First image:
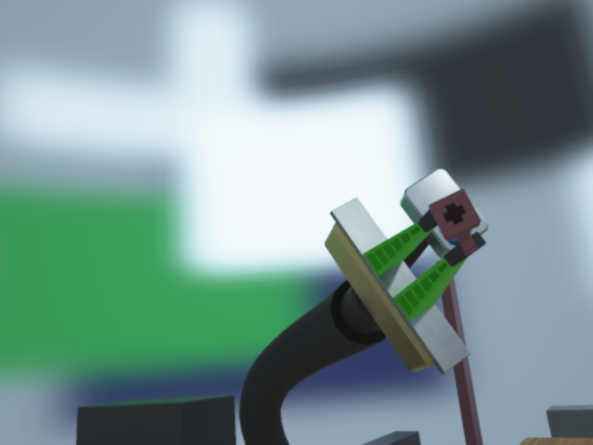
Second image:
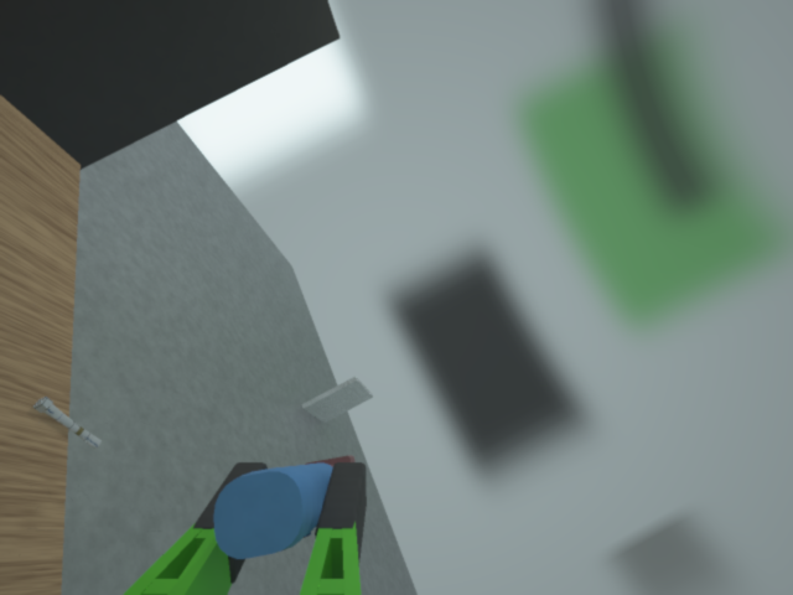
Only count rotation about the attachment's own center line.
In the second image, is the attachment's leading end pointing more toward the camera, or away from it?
Away

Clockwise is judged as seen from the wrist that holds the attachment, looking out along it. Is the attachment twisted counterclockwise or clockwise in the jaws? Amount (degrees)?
10° counterclockwise

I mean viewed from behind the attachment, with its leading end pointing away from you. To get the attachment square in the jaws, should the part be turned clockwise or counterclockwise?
Clockwise

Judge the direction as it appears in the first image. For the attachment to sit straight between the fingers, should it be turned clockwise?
No

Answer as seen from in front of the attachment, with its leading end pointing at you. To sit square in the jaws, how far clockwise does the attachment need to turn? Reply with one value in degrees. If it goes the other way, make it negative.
-10
